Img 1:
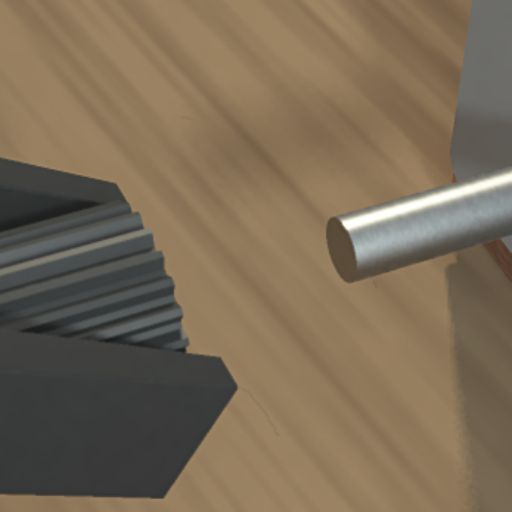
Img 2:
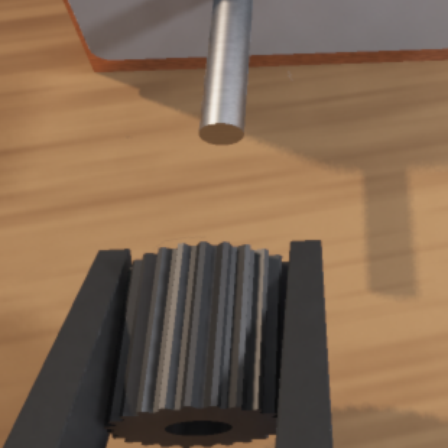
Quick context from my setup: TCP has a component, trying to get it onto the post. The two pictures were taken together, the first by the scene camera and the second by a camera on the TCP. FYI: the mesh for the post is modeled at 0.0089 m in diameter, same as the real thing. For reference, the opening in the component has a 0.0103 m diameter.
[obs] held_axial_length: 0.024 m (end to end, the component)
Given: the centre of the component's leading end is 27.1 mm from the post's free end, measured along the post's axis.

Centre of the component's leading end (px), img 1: (147, 310)
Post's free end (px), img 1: (341, 250)
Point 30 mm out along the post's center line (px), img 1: (123, 313)
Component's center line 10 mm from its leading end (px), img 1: (71, 333)
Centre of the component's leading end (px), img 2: (212, 273)
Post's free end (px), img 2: (221, 134)
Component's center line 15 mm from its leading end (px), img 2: (203, 367)
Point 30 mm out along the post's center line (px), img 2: (207, 290)
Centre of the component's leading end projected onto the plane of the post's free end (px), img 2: (224, 134)
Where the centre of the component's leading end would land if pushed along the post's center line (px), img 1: (343, 253)
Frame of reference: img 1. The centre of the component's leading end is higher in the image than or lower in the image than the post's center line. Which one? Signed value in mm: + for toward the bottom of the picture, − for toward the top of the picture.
+0.4
